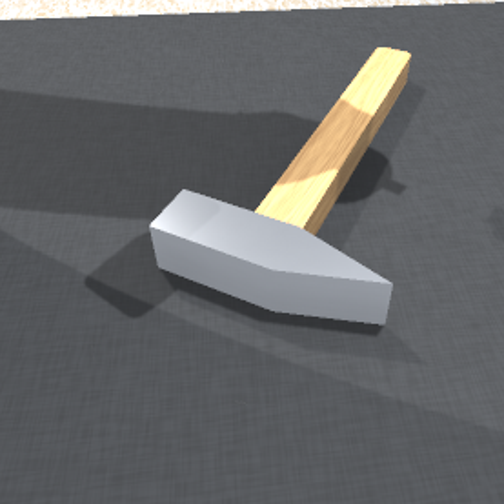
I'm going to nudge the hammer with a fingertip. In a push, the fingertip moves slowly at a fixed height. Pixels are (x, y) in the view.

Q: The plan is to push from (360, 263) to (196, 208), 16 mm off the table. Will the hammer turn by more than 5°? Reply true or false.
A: true
